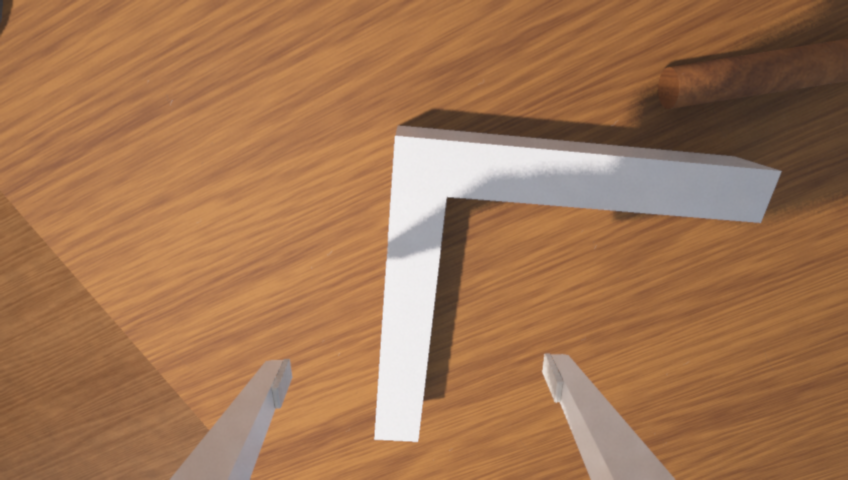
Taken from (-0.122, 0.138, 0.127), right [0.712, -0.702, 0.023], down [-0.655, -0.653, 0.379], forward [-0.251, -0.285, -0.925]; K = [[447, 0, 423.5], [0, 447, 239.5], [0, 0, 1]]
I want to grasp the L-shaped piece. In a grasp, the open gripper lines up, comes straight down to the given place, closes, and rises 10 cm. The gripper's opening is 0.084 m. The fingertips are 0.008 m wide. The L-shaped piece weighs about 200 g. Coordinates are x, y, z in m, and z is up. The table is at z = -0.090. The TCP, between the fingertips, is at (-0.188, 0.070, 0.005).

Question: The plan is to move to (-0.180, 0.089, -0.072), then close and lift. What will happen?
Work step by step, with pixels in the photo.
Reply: Open fingertips: (311, 230) and (487, 227)
Their height above the table: 0.018 m
Way in: clear.
The fingers overlap it by 0.013 m from their tips.
Width at the pads: 0.024 m
Once gripped, the pads press on it about 5° from head-on.
Weight: about 200 g
Center of mass: (492, 242), 0.040 m horizontally from the middle of where it's gripped
The pads can hold that.
Answer: It's held firmly, and lifts cleanly.

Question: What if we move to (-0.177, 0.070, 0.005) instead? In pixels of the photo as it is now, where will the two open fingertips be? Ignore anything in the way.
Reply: (312, 348) and (568, 342)

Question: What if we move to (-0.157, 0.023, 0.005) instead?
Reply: (456, 393) and (697, 387)
